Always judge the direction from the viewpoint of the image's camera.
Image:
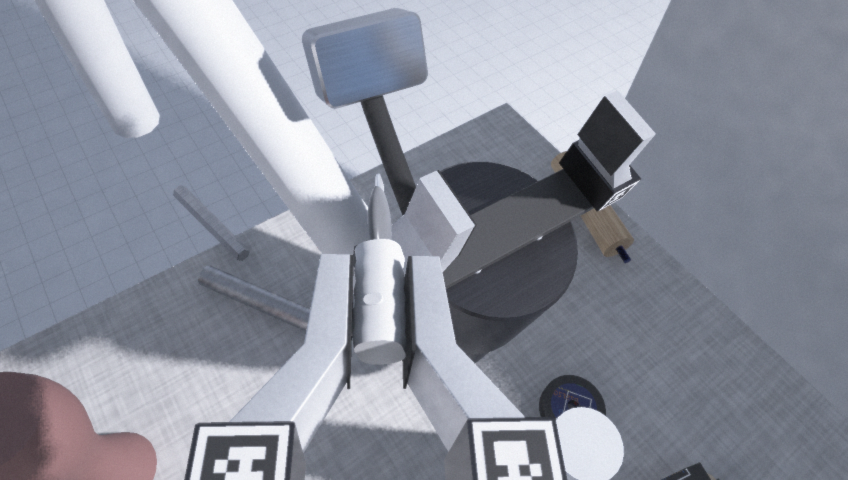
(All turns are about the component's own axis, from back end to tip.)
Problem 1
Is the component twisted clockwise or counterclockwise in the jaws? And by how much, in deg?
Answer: counterclockwise, 15 deg
